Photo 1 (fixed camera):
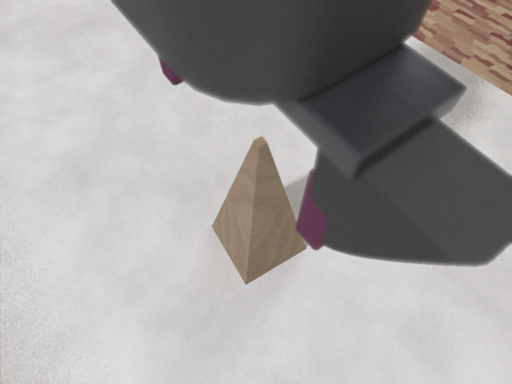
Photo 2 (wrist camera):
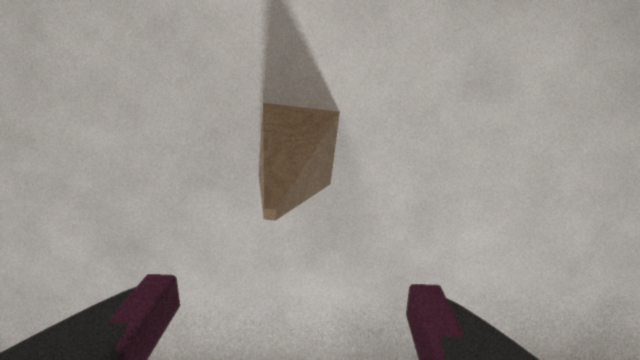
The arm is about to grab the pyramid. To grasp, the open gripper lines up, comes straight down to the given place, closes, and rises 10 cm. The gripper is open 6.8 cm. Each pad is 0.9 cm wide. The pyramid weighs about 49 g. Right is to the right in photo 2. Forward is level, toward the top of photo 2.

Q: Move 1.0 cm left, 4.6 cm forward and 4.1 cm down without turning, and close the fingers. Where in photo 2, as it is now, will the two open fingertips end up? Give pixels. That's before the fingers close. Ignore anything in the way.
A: (182, 117) and (367, 121)

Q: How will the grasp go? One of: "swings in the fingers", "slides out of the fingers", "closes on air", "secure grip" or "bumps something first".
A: closes on air

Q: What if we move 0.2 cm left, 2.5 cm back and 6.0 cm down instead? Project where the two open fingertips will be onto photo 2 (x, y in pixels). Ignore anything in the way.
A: (232, 258) and (374, 263)

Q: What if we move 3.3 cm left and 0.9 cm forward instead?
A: (64, 262) and (294, 271)

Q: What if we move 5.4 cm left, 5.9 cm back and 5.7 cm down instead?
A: (135, 318) and (268, 324)

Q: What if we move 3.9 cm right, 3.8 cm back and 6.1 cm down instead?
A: (317, 282) and (457, 288)
